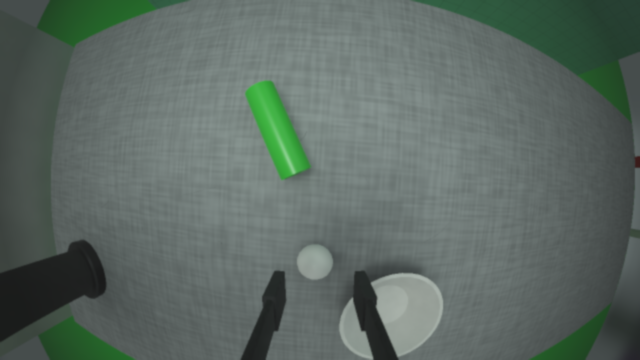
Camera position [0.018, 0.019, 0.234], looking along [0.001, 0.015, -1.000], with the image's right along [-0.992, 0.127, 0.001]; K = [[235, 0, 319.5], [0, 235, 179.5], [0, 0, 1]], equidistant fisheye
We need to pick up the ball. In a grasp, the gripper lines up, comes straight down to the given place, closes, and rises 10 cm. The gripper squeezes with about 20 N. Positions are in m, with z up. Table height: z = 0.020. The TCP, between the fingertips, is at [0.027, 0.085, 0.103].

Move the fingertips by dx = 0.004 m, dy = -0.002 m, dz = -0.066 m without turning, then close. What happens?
It's held firmly, and lifts cleanly.

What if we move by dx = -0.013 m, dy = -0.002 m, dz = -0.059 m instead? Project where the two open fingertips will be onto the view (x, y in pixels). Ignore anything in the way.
[310, 251] and [359, 251]
